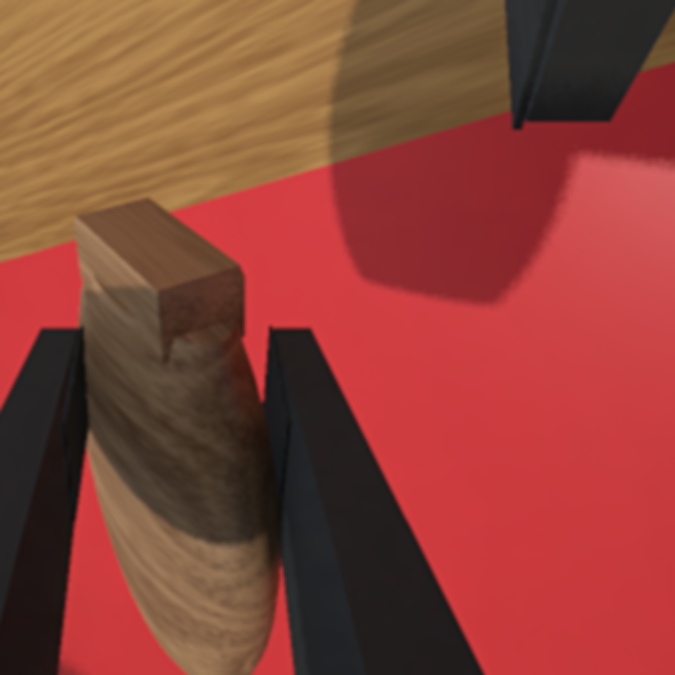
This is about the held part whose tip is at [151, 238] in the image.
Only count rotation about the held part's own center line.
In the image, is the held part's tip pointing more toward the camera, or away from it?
toward
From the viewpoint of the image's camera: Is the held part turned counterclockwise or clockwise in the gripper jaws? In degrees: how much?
28° counterclockwise
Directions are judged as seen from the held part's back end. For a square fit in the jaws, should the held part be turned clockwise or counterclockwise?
counterclockwise
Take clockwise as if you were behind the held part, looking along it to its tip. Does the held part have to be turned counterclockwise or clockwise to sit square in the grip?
counterclockwise
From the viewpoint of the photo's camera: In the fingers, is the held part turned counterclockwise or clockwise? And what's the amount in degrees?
28° counterclockwise
